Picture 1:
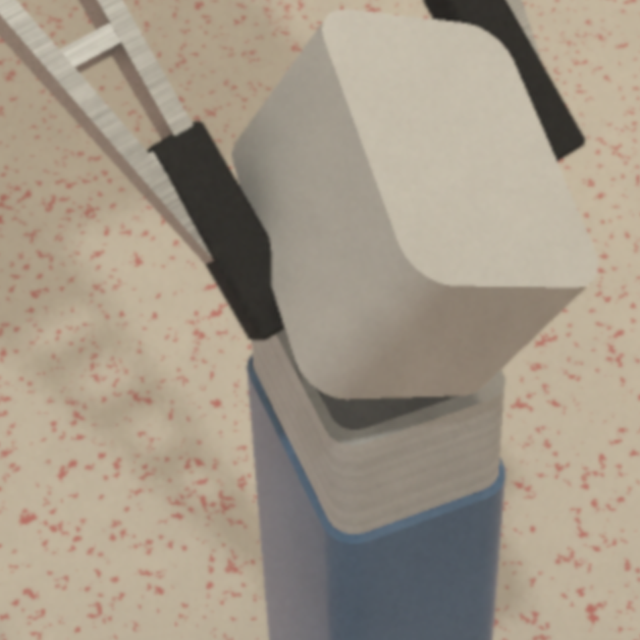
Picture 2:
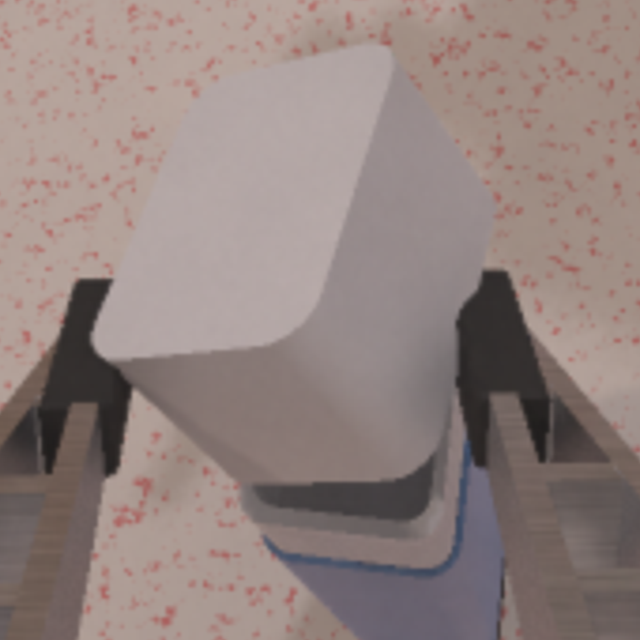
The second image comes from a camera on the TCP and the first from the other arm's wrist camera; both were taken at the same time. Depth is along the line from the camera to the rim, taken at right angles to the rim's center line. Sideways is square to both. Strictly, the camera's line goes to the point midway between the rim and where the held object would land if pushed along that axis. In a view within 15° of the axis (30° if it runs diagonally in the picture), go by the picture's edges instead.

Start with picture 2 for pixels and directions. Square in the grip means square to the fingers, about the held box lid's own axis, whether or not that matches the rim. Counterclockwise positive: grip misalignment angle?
-20°

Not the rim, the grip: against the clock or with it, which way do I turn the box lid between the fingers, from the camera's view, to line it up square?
against

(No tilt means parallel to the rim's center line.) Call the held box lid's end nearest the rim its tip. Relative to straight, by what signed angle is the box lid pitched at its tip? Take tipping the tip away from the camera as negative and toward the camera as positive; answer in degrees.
+26°

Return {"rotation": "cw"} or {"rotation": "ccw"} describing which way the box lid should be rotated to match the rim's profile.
{"rotation": "ccw"}

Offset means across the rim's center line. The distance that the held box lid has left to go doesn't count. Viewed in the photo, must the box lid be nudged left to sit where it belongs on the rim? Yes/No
Yes

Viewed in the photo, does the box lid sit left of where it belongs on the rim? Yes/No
No

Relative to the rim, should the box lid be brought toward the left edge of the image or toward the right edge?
It should be brought toward the left edge.

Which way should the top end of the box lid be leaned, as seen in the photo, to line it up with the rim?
Right
